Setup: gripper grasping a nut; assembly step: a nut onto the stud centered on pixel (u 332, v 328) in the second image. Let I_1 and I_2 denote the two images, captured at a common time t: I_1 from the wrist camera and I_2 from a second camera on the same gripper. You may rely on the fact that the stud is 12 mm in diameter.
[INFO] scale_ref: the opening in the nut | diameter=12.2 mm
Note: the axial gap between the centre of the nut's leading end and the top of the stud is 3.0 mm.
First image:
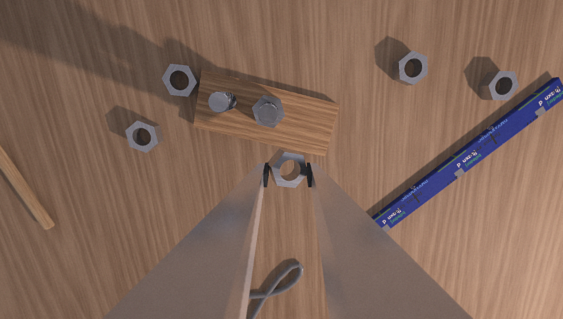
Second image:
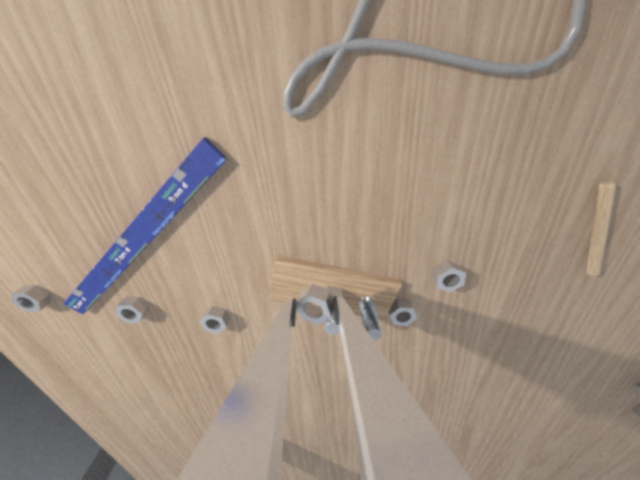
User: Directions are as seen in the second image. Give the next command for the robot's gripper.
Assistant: Tilt the nut's rear end 16° to the right, pivoting on its leading end. Move the nut 9.1 mm to the right and 29.6 mm further from the camera. Then guide it straight on.

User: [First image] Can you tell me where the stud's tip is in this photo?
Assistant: (268, 114)

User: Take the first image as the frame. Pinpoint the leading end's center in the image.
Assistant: (284, 165)

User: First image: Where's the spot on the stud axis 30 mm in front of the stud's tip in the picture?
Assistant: (266, 119)

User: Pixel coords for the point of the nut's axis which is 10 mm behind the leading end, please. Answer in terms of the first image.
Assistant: (290, 170)

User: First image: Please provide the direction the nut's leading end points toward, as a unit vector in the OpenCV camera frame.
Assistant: [-0.32, -0.25, 0.91]

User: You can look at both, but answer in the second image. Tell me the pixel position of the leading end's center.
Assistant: (317, 298)

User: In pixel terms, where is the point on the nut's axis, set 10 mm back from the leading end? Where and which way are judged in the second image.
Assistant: (312, 309)

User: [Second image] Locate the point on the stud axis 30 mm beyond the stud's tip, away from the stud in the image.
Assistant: (334, 371)

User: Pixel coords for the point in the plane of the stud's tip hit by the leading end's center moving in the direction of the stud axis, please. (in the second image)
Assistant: (317, 294)

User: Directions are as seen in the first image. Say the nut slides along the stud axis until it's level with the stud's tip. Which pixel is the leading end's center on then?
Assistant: (284, 164)
